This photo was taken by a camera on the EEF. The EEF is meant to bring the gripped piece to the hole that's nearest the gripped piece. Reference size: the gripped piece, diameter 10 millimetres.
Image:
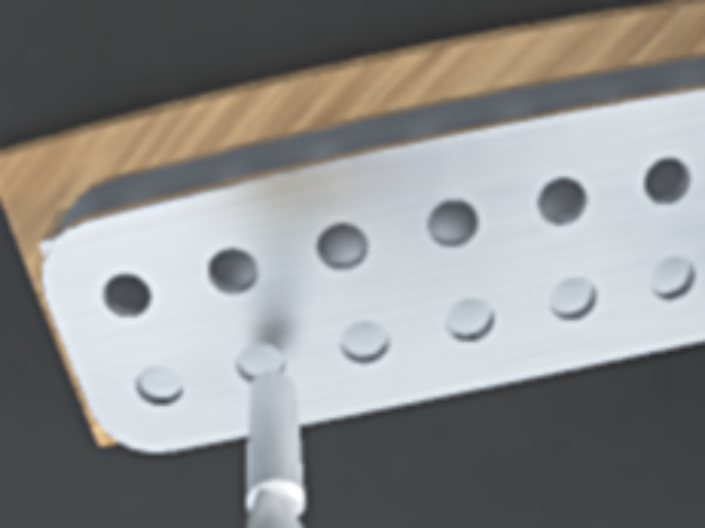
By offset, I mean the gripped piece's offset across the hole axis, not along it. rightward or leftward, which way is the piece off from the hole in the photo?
rightward
